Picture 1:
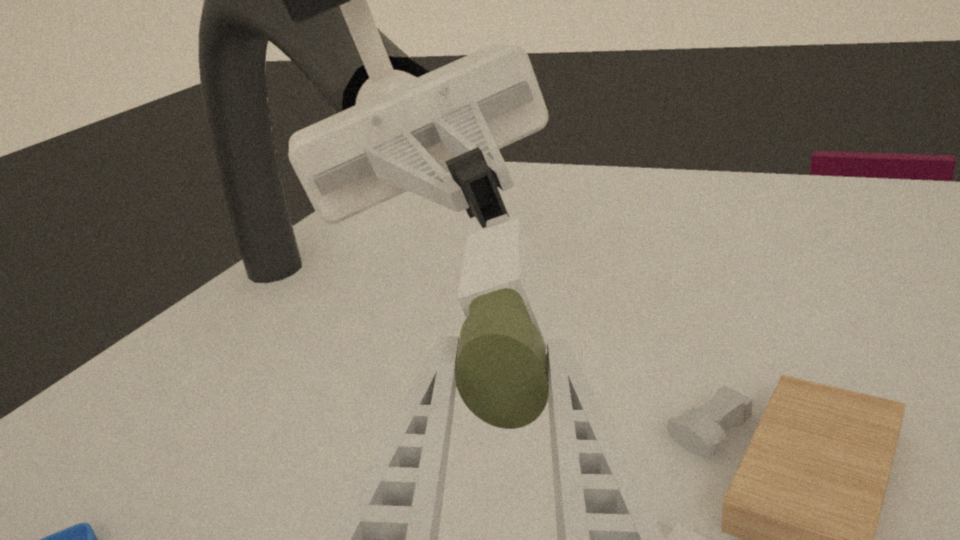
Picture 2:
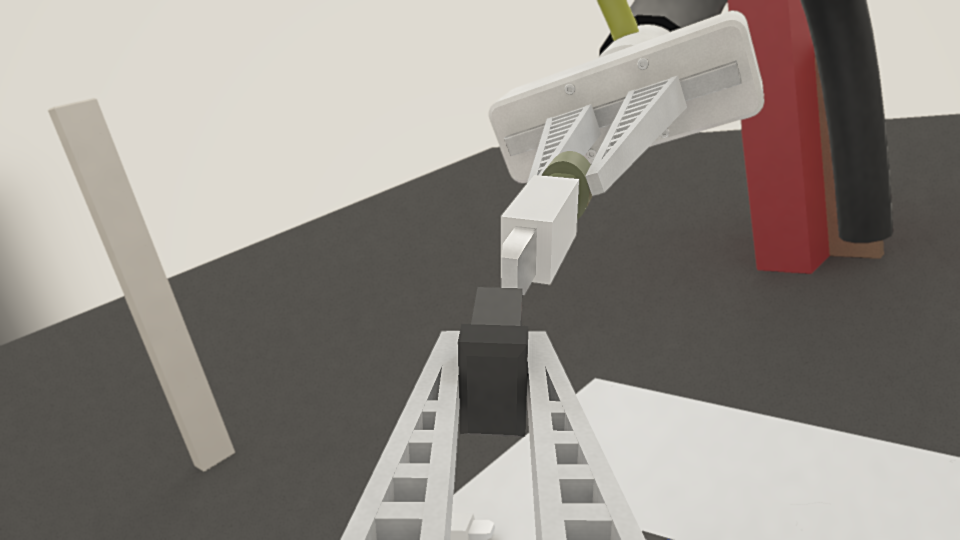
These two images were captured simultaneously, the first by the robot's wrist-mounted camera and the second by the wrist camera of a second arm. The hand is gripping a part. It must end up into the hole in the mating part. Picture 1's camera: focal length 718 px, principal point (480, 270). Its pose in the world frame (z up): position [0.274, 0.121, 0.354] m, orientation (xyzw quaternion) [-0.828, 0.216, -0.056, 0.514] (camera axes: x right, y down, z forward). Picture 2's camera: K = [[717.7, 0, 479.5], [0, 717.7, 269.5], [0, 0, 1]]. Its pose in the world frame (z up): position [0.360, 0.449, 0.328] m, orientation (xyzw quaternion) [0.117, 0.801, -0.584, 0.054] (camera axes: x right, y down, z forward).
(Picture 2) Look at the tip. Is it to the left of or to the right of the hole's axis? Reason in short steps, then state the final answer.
Tip at (509, 276), hole at (499, 322)
Gap along the axis ≈ 27.3 mm
Pushed straight in, it lands at (504, 333)
Its miss has a component of 5.4 px to the right
Scale that way ≈ 4.78 px/mm
Offset = 5.4 / 4.78 = 1.1 mm
Answer: right

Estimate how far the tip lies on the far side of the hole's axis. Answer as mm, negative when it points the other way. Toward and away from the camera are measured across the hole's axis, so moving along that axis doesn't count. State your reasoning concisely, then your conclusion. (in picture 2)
Picture 2: tip at (509, 276), hole at (499, 322)
Picture 1: tip at (505, 234), hole at (486, 199)
Let g be the gap along the axis, d the offset away from picture 2's camera, and s the offset to the right in picture 2
s ≈ 1.1 mm
In picture 2 it looks 11.6 mm out along the axis: 0.5 g - 0.87 d + 0.01 s = 11.6
In picture 1 it looks 10.8 mm out along the axis: 0.32 g + 0.93 d - 0.16 s = 10.8
Solving: g = 27.3 mm, d = 2.4 mm
Answer: 2.4

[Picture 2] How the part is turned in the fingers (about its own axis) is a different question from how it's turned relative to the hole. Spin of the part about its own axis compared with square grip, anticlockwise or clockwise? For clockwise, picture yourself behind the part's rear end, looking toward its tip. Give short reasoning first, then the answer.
Across its tip, its midline runs from (501, 275) to (517, 277)
Square in the fingers, that would run from (502, 278) to (517, 274)
So it's rolled about 22° anticlockwise
Answer: anticlockwise

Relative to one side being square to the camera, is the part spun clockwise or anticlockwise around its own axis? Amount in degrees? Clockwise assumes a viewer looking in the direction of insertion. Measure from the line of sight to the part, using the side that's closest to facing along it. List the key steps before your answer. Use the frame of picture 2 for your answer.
Across its tip, its midline runs from (501, 275) to (517, 277)
Square to the camera, that would run from (502, 271) to (516, 280)
So it's rolled about 28° clockwise
Answer: 28 degrees clockwise

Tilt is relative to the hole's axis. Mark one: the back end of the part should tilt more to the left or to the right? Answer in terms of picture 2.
left

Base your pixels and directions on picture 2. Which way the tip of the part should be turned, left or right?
It should be turned to the right.

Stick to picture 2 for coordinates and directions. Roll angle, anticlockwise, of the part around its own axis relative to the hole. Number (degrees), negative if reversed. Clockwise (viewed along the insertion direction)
0

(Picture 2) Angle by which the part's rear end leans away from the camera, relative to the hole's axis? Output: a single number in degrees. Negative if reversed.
-2

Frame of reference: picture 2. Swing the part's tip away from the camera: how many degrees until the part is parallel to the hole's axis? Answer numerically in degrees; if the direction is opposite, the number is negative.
-2

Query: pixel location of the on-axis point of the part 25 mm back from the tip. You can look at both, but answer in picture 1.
(504, 273)

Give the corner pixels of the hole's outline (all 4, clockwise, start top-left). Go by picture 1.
(469, 183), (487, 174), (503, 214), (485, 222)

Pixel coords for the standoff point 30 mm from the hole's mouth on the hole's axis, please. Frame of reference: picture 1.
(508, 227)

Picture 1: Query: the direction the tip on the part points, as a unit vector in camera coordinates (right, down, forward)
[0.04, -0.42, 0.90]

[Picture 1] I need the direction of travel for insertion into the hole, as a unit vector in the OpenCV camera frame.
[-0.18, -0.35, 0.92]

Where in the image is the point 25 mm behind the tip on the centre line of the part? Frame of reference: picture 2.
(534, 236)

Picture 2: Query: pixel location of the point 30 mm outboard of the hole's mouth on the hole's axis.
(506, 262)

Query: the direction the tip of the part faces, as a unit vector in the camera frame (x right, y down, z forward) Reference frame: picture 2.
[-0.31, 0.42, -0.85]

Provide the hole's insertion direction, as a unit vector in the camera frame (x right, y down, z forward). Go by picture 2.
[-0.08, 0.43, -0.90]

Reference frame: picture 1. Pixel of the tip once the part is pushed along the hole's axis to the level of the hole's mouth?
(486, 207)
